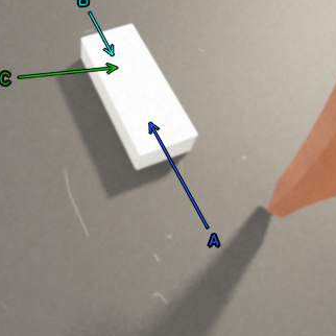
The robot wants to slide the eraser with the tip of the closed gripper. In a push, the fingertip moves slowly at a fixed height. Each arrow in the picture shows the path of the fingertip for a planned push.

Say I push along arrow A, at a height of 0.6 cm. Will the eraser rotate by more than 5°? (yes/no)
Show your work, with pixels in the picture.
The push goes from (207, 227) to (150, 123).
In the picture, it goes mostly up.
The center of mass is at (133, 92).
The push's line passes through the center of mass.
Pushing up, through the center of mass, slides it with almost no turn.
Answer: no
